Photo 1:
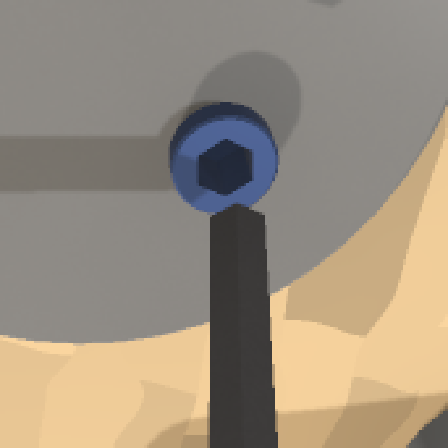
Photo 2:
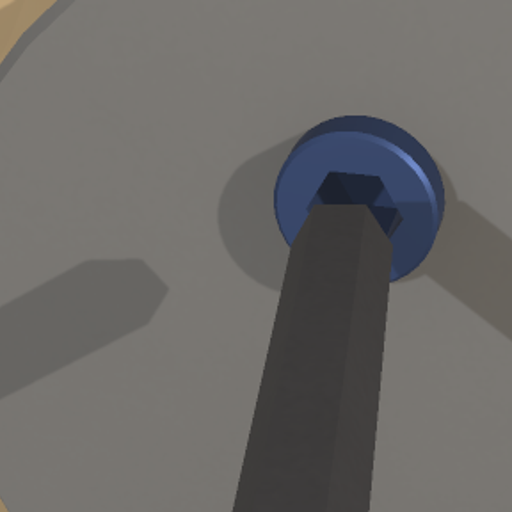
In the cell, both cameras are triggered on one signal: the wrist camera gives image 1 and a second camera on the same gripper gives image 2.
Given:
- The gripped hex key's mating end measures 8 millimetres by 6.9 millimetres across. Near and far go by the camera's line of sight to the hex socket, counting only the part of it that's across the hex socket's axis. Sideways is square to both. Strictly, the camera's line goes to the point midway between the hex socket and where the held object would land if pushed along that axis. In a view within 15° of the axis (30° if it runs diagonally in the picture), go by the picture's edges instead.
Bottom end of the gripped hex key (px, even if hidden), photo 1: [237, 226]
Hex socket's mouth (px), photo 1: [225, 168]
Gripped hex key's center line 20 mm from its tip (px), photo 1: [240, 333]
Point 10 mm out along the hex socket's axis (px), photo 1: [236, 208]
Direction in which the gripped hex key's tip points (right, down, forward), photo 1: [0.02, -0.76, 0.64]
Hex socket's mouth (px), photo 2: [354, 213]
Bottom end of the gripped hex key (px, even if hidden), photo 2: [342, 242]
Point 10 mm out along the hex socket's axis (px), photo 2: [328, 268]
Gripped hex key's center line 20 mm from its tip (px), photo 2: [320, 381]
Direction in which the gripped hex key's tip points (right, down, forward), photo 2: [0.00, -0.61, 0.79]
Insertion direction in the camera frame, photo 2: [0.15, -0.60, 0.79]
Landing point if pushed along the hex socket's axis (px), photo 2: [368, 189]
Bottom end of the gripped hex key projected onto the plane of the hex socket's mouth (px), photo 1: [226, 186]
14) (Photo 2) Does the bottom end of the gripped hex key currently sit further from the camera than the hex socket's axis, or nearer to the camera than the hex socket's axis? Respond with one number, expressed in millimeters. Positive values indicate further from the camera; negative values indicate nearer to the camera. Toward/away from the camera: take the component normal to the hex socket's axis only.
-2.7
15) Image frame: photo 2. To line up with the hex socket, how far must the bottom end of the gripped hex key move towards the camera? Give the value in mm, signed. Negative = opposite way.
-2.7
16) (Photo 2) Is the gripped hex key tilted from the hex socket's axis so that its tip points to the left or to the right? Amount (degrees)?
Left, 8°
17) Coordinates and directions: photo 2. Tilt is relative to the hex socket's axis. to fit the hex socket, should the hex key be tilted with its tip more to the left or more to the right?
right
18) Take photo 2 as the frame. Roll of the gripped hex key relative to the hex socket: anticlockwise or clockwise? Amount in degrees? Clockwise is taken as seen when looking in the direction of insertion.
Anticlockwise, 2°
